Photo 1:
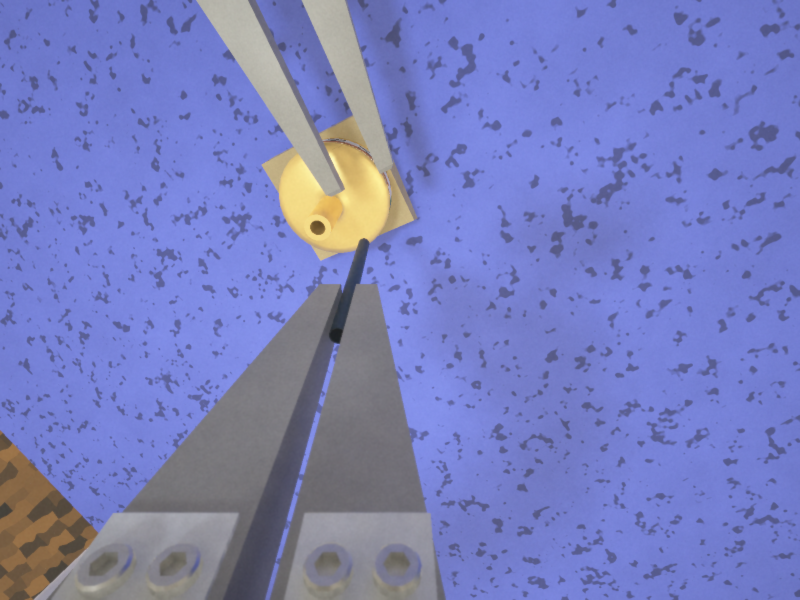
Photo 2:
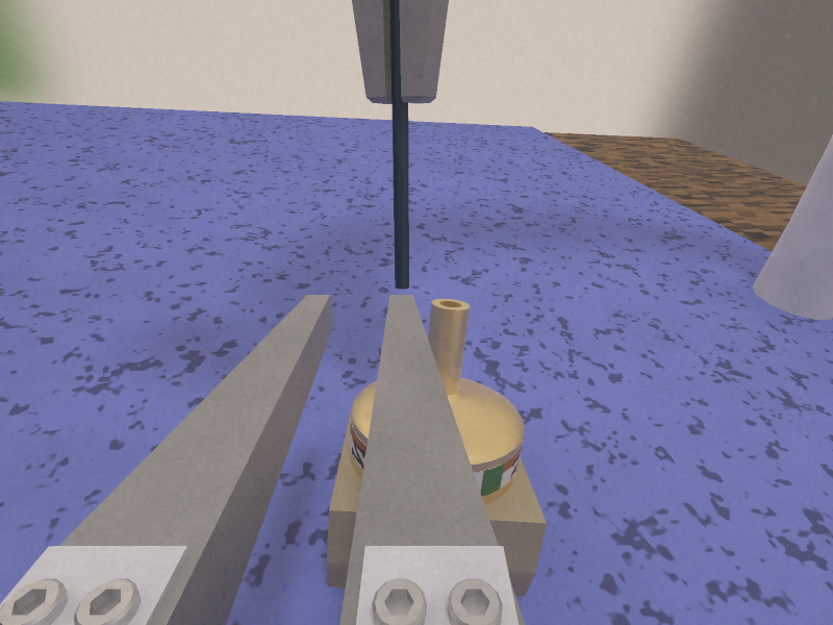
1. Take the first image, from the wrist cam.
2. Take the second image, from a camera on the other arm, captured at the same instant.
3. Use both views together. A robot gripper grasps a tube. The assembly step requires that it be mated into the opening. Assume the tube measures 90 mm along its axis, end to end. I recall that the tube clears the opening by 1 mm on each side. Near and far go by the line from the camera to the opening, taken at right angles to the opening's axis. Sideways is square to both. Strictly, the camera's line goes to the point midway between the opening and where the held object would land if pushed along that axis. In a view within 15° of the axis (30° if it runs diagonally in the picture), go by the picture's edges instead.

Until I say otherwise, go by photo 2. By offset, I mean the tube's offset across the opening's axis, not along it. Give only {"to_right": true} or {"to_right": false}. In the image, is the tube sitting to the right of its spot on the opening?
{"to_right": false}
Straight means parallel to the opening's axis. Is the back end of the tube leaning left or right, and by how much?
Left, 5°
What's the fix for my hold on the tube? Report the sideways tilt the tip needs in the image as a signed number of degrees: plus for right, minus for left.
-5°
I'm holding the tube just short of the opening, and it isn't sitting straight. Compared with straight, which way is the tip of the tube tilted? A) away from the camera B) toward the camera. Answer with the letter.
A
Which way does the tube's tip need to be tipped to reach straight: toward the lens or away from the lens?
Toward the lens, by 5°.
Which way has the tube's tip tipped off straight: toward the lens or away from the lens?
Away from the lens, by 5°.
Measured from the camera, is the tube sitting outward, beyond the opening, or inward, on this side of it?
Outward
